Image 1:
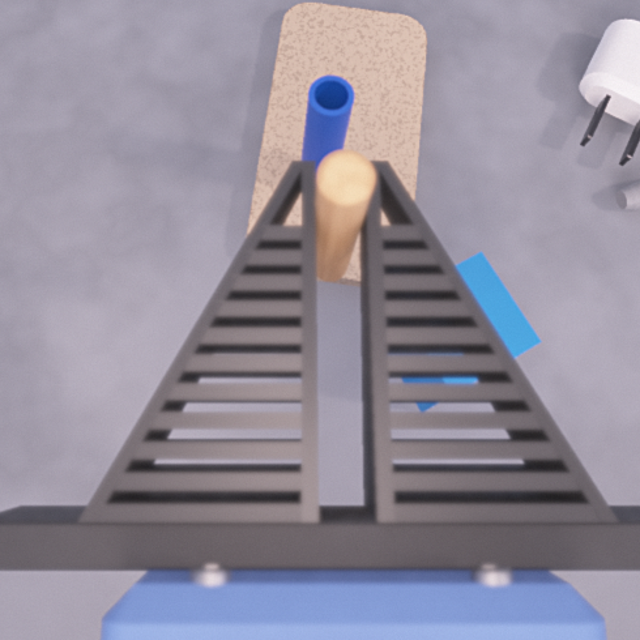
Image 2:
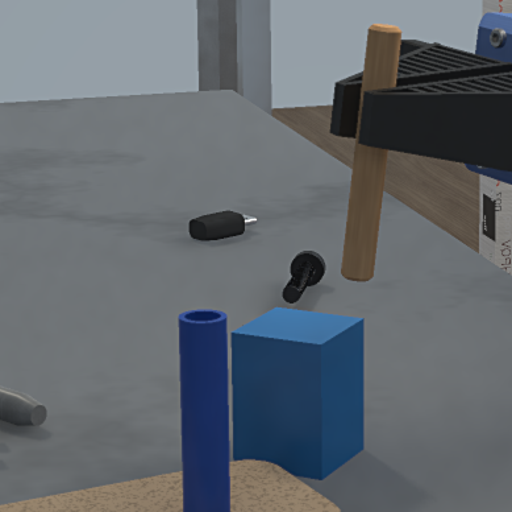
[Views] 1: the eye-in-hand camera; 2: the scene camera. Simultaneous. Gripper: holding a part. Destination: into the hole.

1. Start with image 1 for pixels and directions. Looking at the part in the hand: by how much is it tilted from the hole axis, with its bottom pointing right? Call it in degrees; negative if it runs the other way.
1
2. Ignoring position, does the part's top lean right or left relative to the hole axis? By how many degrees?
Left, 1°
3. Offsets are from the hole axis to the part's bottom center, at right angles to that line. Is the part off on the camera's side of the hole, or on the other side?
the camera's side
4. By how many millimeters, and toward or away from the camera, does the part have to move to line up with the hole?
41 mm away from the camera.
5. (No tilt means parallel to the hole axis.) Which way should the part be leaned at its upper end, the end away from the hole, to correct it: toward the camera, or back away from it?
Back away from it
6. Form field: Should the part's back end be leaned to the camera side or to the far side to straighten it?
The back end should be leaned 6° to the far side.
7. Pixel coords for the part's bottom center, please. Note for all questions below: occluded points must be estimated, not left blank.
(329, 264)
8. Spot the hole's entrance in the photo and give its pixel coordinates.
(331, 95)
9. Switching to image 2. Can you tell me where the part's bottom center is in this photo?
(356, 278)
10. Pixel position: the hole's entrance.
(202, 316)
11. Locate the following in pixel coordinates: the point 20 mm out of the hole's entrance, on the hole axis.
(200, 229)
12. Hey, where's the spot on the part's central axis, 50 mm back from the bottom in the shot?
(380, 67)
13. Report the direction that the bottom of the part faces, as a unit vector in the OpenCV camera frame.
[-0.11, 0.97, 0.22]
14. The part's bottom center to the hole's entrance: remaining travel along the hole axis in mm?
2 mm
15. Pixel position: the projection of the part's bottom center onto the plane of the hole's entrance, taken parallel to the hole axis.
(356, 287)
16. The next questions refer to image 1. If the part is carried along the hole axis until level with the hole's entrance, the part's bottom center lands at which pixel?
(328, 267)
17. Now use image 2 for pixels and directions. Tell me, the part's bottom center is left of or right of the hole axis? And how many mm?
Right, 35 mm
